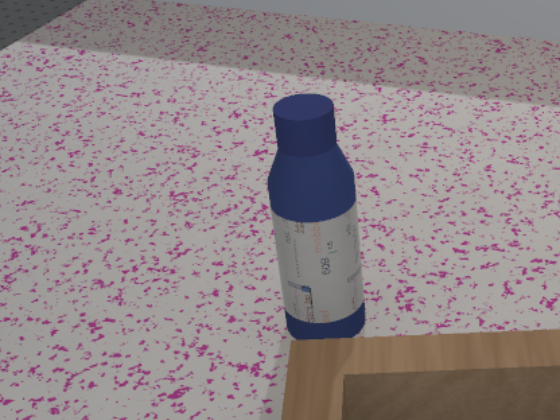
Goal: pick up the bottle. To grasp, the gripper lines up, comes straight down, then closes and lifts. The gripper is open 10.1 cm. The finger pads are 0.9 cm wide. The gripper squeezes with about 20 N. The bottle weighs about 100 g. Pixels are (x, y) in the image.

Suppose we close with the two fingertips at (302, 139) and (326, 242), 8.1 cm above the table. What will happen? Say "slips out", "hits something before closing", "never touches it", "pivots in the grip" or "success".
success
